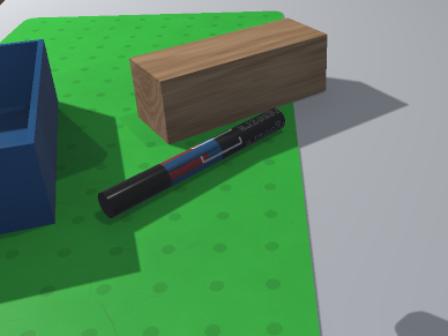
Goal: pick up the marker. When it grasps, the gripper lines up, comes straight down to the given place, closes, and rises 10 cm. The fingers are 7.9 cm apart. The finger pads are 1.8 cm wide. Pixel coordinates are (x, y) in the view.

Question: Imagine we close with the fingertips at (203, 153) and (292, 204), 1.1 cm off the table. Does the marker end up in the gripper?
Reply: No
